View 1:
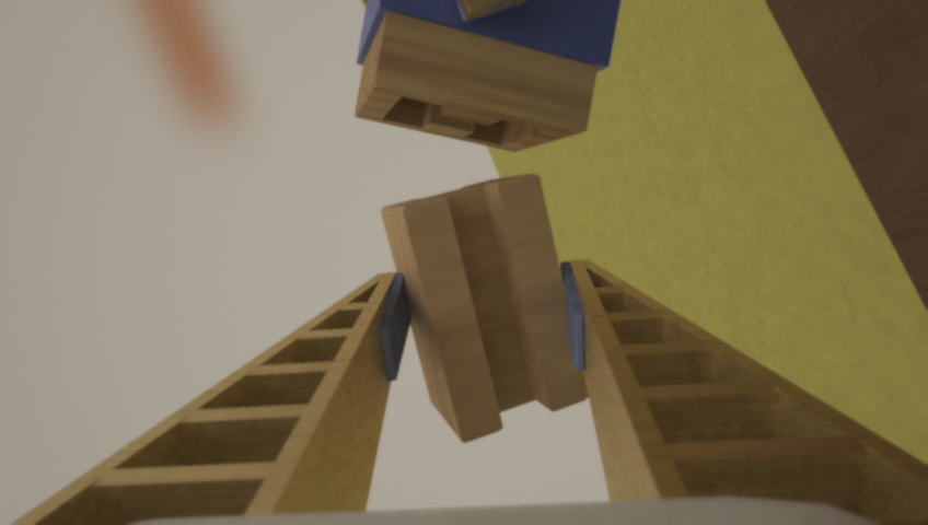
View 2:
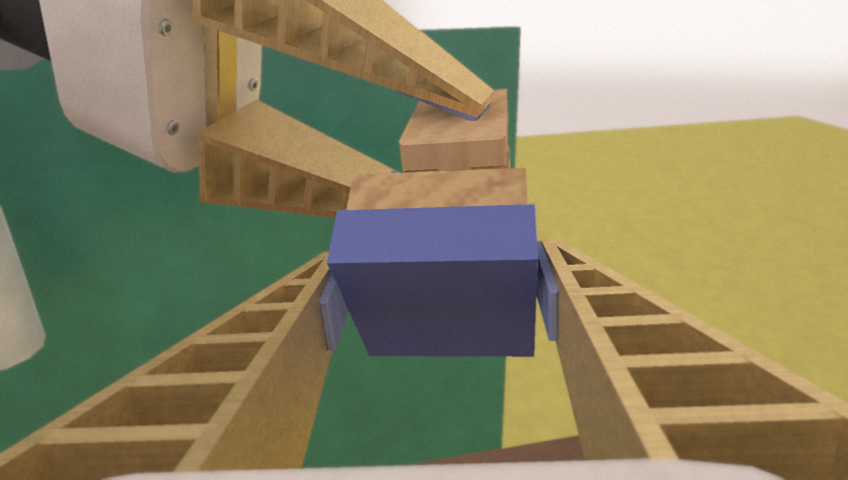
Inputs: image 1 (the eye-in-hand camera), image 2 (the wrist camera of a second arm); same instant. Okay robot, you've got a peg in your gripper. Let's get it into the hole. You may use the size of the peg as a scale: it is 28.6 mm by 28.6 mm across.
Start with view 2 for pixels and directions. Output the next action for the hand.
Tilt the peg's back end 4° to the left and 24° toward the viewer, pivoting on its leading end. Shift the peg 0.002 m to the left and 0.002 m toward the viewer. Then slide it straight in.
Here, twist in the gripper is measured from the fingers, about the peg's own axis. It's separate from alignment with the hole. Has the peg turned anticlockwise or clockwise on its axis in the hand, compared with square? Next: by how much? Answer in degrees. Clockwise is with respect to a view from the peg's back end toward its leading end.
20° clockwise
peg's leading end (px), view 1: (453, 191)
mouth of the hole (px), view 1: (458, 124)
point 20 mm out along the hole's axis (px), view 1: (441, 217)
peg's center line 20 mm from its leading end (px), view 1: (474, 279)
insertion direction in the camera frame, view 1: [0.17, -0.98, -0.03]
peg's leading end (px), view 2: (455, 188)
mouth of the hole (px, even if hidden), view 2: (446, 224)
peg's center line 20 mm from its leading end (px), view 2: (461, 162)
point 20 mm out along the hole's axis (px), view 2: (449, 168)
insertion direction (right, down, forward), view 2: [-0.07, 0.80, -0.60]
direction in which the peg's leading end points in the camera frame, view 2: [-0.13, 0.48, -0.87]
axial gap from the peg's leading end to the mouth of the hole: 0.014 m
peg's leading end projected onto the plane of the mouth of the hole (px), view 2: (453, 228)
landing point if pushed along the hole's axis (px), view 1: (464, 127)
